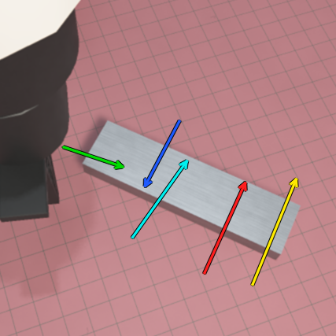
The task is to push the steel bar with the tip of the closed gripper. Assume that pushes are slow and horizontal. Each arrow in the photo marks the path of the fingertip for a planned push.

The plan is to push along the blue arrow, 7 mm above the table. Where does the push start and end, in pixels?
From (179, 121) to (145, 185)

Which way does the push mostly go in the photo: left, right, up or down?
down

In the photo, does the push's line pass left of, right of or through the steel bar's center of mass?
Left of it

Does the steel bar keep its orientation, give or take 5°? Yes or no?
No
